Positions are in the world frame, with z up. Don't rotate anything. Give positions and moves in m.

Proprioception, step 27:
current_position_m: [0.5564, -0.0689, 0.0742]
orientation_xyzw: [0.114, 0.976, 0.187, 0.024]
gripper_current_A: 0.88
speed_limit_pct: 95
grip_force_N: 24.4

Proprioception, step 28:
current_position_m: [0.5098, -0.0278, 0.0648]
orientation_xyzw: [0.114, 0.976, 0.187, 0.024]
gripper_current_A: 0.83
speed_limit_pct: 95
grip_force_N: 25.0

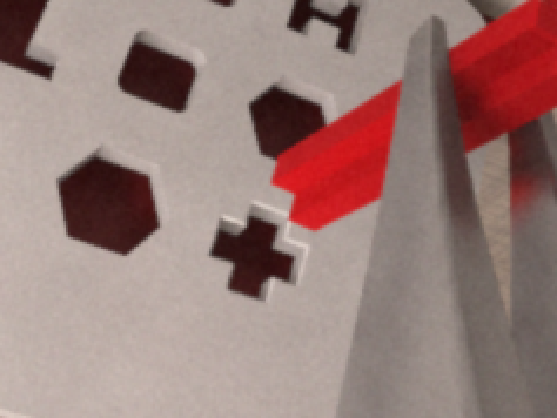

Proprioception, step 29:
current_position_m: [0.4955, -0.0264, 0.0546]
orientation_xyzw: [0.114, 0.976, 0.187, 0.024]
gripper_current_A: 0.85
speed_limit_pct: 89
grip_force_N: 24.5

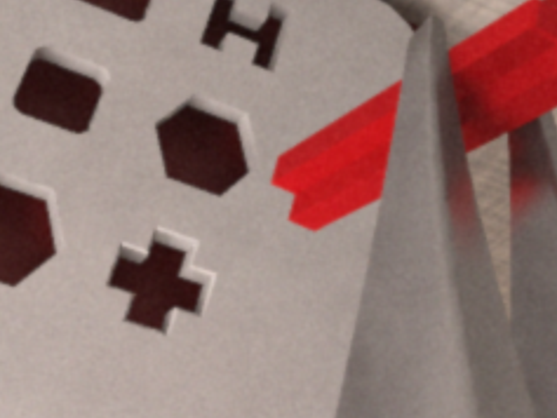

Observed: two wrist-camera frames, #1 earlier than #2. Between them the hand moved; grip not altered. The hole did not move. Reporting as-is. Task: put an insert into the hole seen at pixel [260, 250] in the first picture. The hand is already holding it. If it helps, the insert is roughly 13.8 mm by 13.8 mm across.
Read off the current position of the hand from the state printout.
[0.4955, -0.0264, 0.0546]

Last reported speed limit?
89%
